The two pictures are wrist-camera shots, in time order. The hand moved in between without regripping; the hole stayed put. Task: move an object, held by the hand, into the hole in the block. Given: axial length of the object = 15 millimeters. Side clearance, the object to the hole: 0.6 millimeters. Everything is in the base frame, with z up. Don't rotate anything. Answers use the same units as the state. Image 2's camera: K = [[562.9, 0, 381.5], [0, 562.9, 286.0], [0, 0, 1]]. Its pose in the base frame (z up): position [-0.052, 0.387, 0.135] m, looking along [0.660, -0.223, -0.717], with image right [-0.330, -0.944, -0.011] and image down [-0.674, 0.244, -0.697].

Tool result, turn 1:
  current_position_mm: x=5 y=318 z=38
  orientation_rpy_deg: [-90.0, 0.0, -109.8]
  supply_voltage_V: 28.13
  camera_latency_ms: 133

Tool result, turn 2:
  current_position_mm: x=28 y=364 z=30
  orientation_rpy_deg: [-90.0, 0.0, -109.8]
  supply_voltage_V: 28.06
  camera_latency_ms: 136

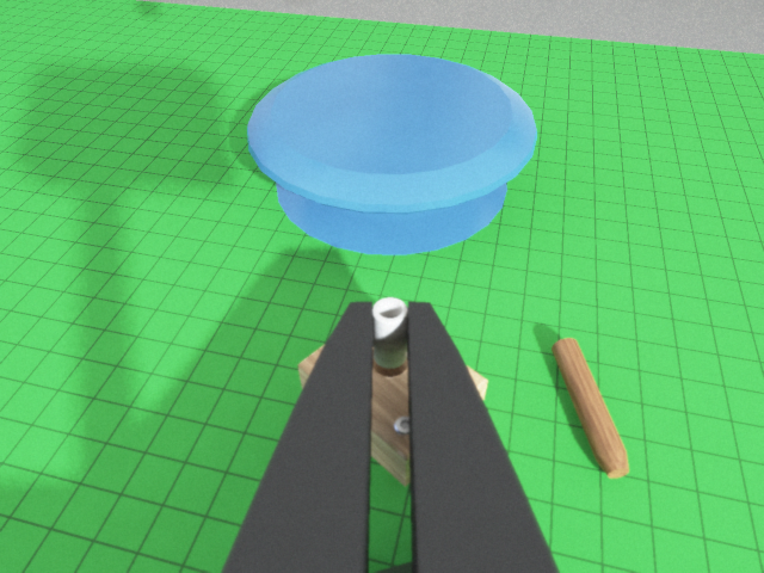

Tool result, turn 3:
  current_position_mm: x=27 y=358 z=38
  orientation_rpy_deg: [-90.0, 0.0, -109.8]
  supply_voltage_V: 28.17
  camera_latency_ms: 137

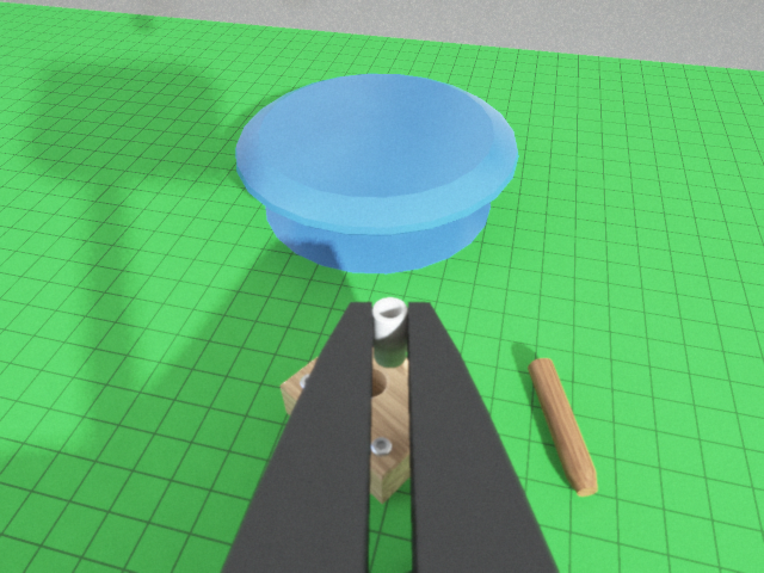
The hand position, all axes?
x=27 y=358 z=38
